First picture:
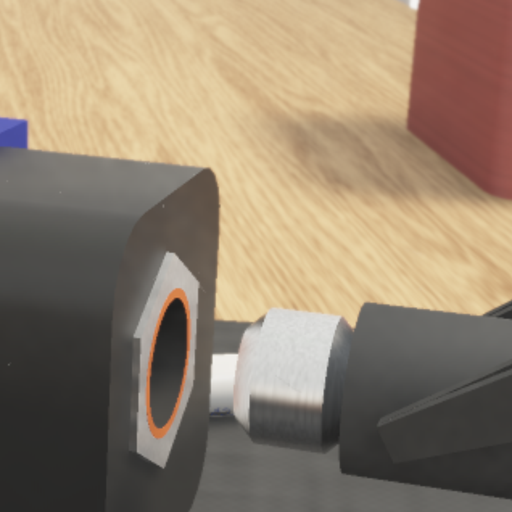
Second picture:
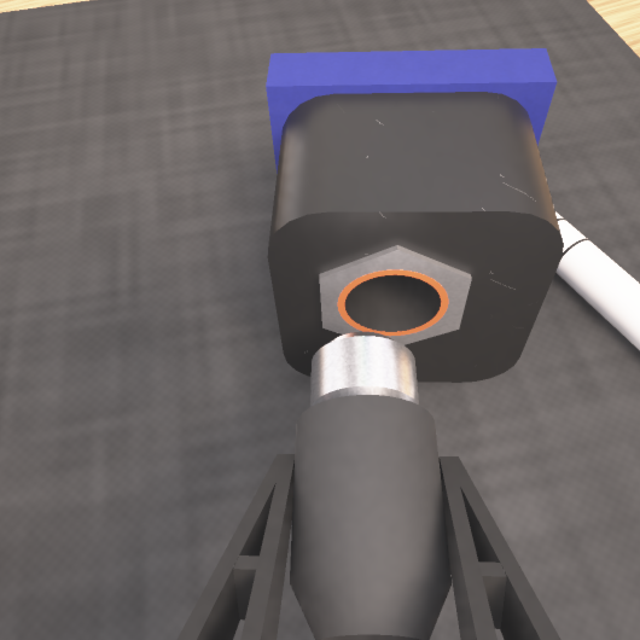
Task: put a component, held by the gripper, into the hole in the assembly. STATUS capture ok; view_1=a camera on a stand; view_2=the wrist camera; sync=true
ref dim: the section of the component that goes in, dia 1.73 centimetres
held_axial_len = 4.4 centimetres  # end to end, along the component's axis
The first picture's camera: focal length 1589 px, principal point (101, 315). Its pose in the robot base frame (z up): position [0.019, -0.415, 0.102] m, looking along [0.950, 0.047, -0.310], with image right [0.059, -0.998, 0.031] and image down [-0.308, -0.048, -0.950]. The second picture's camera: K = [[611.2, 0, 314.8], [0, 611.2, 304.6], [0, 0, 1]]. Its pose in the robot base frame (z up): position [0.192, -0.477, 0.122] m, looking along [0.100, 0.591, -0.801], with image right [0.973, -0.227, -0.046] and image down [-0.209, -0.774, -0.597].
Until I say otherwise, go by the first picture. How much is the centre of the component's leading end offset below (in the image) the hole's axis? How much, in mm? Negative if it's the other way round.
-0.2
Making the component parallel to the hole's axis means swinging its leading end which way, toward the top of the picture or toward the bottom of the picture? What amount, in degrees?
0 degrees
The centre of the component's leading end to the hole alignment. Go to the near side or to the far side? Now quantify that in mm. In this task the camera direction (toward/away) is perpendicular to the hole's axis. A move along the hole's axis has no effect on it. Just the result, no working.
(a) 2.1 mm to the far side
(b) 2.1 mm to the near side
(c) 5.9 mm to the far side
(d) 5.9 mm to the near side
c
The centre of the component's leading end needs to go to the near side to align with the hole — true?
No
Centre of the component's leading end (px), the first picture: (244, 372)
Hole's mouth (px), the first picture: (168, 363)
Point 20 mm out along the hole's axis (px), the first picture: (318, 384)
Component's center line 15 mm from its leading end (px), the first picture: (363, 389)
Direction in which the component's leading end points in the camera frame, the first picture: [-0.95, -0.12, 0.28]
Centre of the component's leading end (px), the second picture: (362, 351)
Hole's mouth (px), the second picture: (392, 305)
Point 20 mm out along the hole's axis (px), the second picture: (396, 403)
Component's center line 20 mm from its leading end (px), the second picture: (366, 464)
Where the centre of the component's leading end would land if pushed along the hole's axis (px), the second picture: (362, 297)
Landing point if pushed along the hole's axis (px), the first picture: (157, 360)
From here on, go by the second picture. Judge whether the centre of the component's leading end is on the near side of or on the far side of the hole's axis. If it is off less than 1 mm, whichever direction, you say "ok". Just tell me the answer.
Near side
